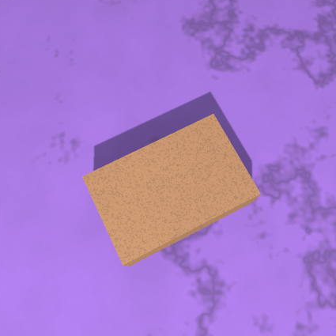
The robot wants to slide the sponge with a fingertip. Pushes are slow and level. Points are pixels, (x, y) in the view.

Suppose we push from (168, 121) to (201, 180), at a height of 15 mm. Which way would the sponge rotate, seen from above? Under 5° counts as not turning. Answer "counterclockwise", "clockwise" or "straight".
clockwise
